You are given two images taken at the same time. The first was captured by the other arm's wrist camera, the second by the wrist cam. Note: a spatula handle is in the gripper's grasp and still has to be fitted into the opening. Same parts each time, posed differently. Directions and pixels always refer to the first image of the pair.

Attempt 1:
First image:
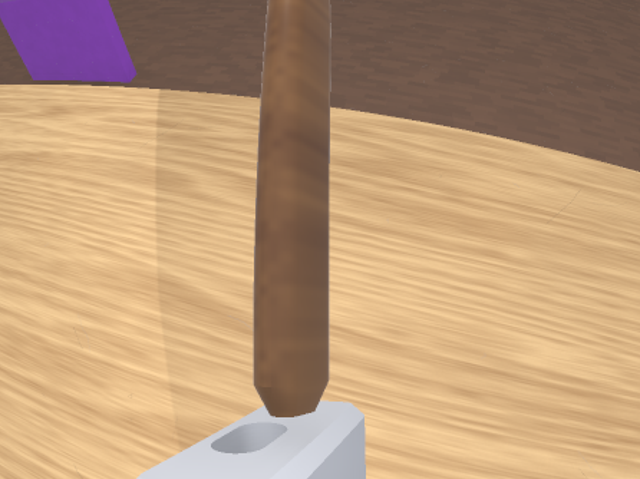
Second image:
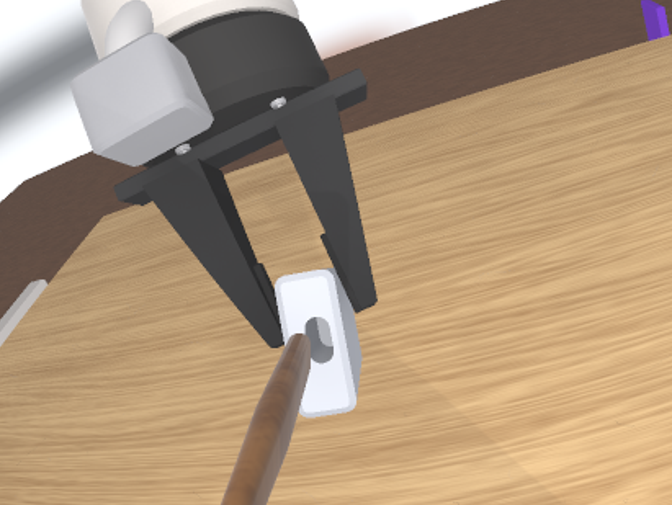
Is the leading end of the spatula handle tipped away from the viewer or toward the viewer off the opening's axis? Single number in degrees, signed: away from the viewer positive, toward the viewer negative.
-6

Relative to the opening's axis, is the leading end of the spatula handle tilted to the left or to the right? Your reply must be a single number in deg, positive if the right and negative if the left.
-2

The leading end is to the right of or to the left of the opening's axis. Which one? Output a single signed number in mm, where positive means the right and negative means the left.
5.7

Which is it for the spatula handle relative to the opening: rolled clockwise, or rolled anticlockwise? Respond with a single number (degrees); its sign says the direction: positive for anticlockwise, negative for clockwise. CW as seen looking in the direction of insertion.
-11

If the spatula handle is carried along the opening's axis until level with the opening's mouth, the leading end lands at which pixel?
x=294, y=435

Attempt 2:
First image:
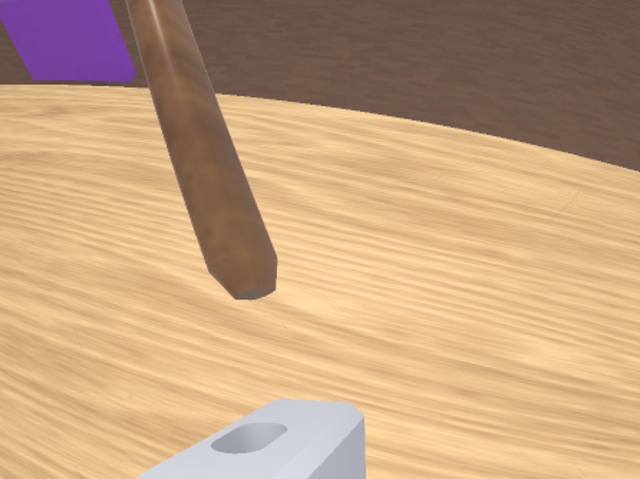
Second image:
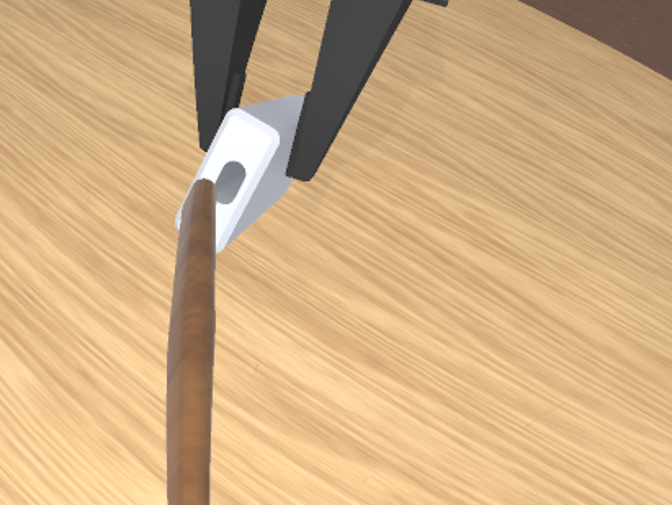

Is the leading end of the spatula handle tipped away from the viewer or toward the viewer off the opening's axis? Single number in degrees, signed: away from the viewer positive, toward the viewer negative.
-15

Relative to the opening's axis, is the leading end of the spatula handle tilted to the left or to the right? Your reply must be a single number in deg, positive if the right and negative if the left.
19

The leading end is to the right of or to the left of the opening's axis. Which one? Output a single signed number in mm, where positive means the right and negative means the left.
1.6

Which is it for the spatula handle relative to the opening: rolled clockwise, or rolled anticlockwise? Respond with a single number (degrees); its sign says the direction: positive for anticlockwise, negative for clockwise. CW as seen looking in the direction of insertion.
0

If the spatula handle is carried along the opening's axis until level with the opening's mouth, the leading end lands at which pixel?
x=262, y=438
